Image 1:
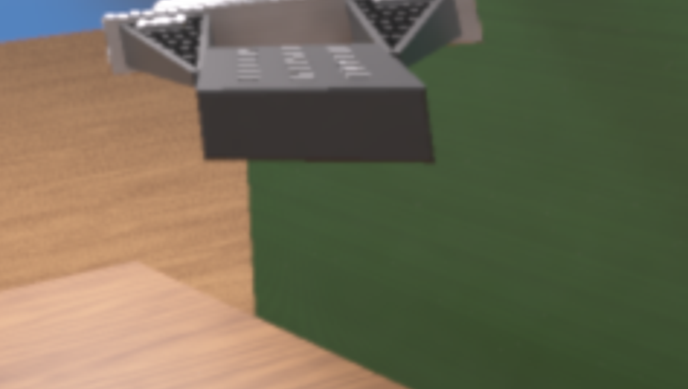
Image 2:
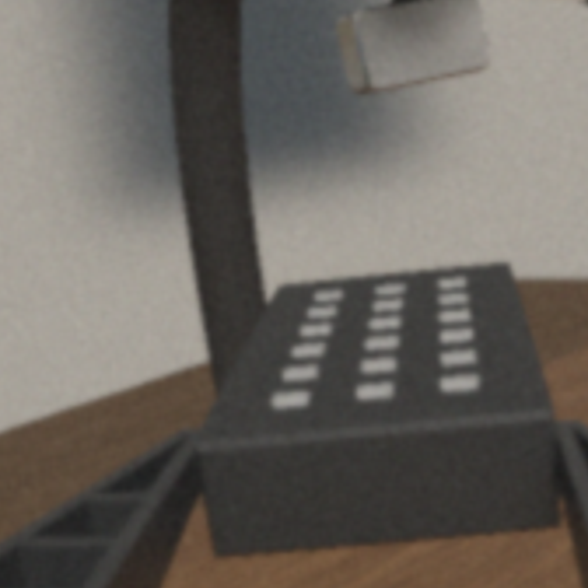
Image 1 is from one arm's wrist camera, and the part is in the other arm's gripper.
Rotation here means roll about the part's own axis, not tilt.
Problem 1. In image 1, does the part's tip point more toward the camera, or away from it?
Toward
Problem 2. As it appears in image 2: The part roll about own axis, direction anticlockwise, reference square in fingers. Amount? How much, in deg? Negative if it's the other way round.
+4
